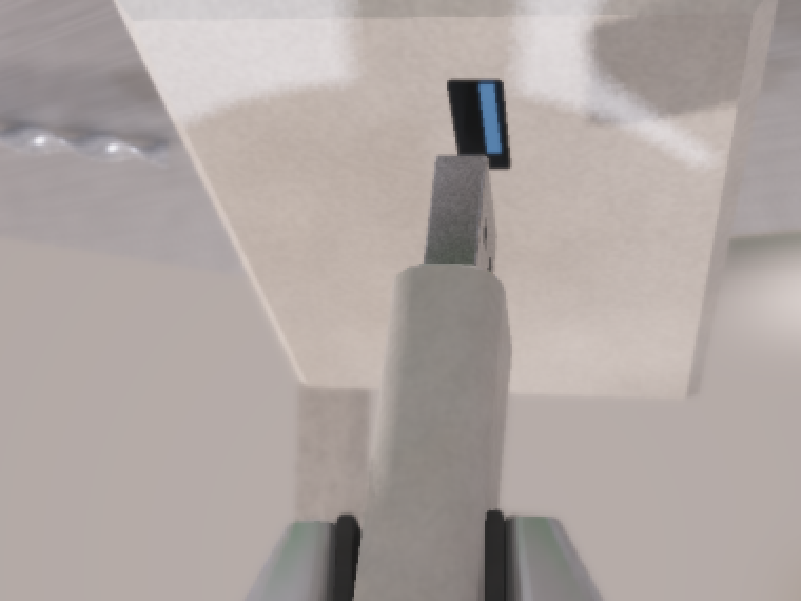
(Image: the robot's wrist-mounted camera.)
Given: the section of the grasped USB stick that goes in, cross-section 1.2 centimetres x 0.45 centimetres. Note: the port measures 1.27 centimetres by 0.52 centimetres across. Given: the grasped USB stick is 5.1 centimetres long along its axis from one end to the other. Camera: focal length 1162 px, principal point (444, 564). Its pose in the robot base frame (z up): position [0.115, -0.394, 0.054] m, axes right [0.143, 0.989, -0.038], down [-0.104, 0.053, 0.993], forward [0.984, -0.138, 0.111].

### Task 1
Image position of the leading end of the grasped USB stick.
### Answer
(467, 196)

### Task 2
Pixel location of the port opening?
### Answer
(480, 126)

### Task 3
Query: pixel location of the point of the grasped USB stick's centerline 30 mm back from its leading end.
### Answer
(435, 507)

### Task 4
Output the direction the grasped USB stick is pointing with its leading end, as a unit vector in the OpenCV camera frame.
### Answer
[0.09, -0.95, 0.31]

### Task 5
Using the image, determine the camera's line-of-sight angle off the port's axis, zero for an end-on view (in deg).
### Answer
51 deg

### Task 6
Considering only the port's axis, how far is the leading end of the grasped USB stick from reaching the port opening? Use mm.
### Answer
9.5 mm

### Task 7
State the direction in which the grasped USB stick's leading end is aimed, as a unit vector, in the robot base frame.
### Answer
[0.42, 0.00, -0.91]

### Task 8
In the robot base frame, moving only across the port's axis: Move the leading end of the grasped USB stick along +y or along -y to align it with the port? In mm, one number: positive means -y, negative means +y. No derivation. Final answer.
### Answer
-0.1

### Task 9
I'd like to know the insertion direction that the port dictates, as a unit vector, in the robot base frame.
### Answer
[0.42, 0.00, -0.91]

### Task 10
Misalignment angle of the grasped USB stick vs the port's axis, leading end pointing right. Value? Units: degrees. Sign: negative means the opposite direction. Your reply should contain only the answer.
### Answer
0

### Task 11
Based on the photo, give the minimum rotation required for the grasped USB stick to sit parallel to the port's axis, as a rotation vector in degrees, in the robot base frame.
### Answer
[0, 0, 0]

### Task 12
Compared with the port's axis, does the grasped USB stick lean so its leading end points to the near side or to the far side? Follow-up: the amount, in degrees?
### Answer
0 deg

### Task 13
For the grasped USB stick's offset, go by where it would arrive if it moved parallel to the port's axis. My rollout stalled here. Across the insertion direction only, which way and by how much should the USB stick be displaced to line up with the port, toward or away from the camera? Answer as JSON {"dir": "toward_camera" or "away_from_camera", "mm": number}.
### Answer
{"dir": "away_from_camera", "mm": 2.3}

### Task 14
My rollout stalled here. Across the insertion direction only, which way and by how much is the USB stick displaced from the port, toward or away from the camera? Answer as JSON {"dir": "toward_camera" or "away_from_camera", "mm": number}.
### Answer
{"dir": "toward_camera", "mm": 2.3}

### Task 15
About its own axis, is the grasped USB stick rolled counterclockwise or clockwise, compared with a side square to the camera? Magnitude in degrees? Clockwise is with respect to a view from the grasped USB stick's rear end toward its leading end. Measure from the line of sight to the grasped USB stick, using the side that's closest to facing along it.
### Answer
Counterclockwise, 9 deg
